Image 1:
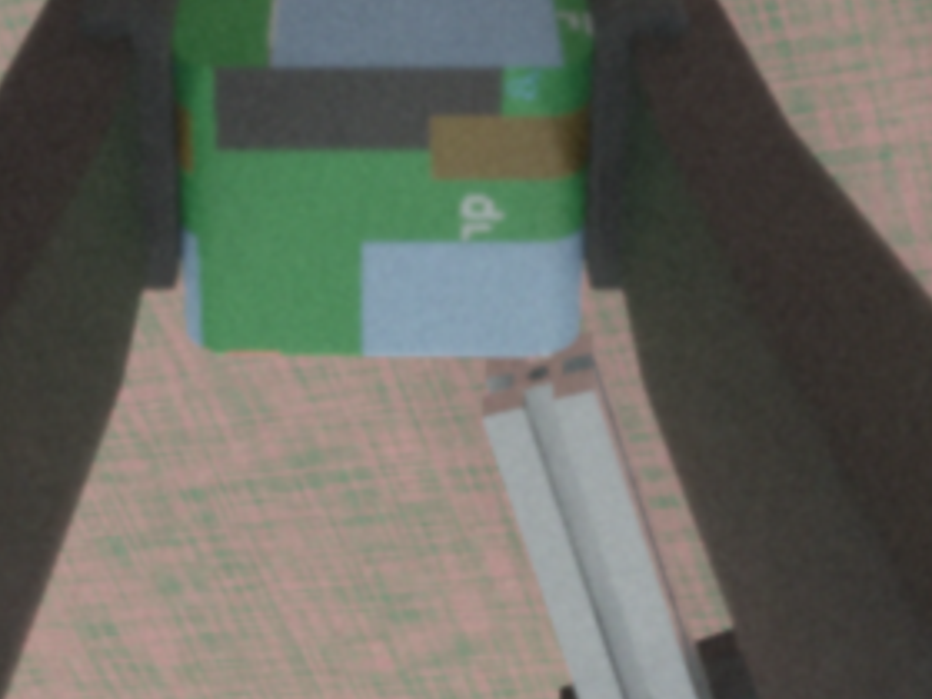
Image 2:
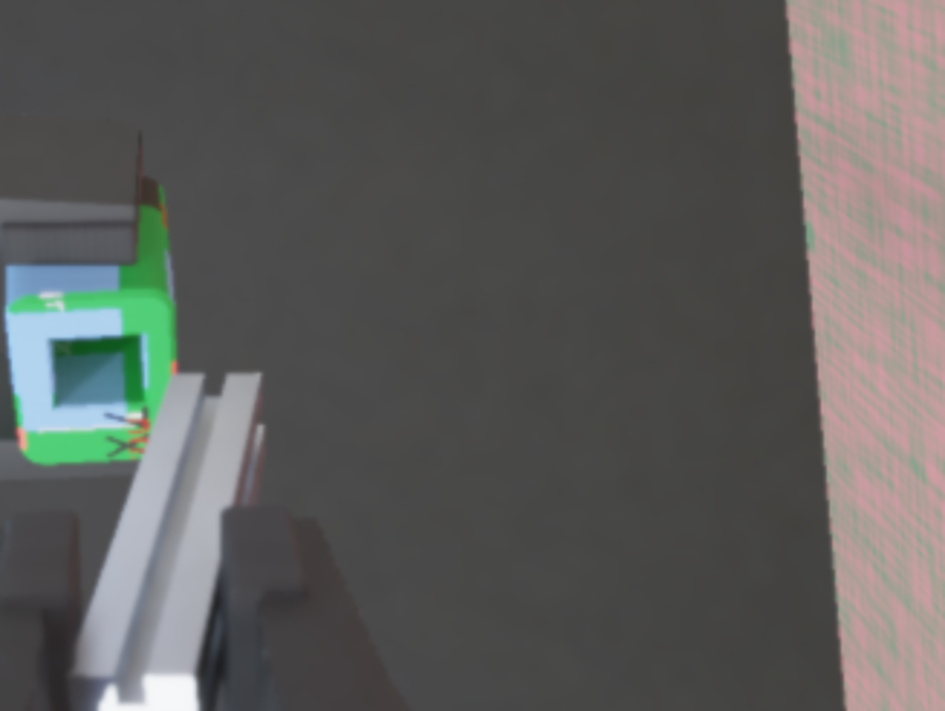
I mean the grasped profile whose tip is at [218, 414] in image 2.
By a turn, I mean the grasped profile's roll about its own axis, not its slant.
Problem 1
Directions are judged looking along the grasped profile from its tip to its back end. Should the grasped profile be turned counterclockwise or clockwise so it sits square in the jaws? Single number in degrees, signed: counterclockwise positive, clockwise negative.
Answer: +3
